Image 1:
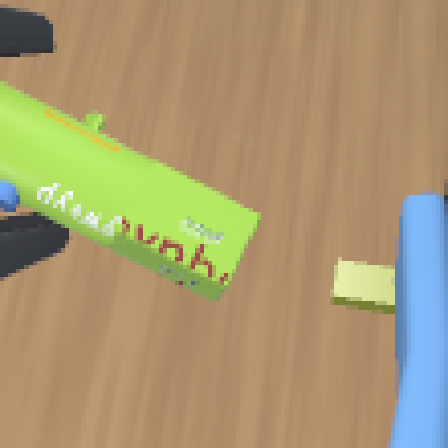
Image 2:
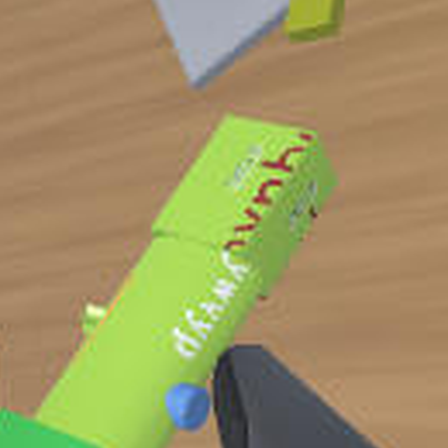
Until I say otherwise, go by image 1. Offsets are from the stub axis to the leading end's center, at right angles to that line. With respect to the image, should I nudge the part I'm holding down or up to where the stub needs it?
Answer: down

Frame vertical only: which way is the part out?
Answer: Toward the top

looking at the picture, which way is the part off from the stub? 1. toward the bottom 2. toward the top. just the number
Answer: 2

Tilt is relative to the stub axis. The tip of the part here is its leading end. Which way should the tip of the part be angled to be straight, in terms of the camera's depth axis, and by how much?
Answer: Toward the camera, 9°

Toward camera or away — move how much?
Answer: 1.5 mm toward the camera.

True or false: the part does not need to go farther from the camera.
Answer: True

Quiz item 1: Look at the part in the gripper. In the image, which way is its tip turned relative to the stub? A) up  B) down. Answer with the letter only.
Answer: B
